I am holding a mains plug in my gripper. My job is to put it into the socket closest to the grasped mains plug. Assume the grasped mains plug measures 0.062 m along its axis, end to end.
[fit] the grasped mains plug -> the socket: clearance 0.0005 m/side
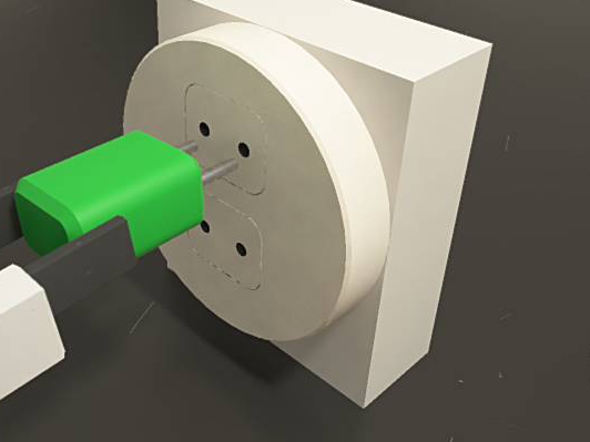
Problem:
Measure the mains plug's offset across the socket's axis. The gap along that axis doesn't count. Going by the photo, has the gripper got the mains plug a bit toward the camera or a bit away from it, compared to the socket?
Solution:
A bit toward the camera, 3.8 mm.
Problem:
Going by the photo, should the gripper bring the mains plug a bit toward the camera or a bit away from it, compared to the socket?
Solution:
A bit away from the camera, 3.8 mm.
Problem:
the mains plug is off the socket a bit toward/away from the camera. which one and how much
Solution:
toward, 3.8 mm
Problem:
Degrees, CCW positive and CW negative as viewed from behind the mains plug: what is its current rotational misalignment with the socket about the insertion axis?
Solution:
4°
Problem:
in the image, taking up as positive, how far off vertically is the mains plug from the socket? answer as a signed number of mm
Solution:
-3.0 mm
